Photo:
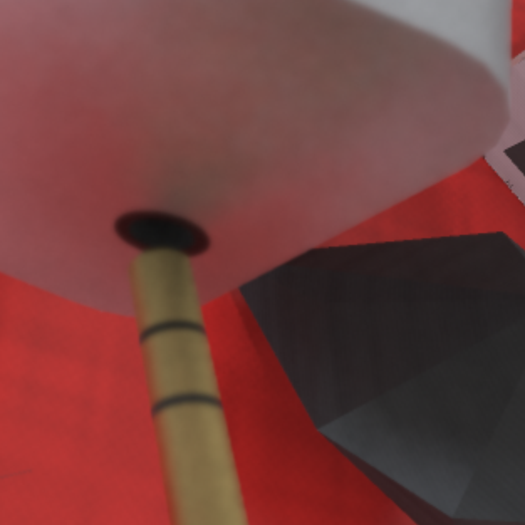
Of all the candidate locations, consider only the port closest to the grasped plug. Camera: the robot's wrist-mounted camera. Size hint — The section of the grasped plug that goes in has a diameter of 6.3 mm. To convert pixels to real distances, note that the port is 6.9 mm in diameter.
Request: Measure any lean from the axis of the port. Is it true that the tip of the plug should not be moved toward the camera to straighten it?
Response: No

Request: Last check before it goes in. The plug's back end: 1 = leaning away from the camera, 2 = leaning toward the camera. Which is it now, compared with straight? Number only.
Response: 2

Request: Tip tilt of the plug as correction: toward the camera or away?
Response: As correction, the tip should be tilted 8° toward the camera.

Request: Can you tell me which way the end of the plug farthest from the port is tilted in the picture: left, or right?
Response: Right
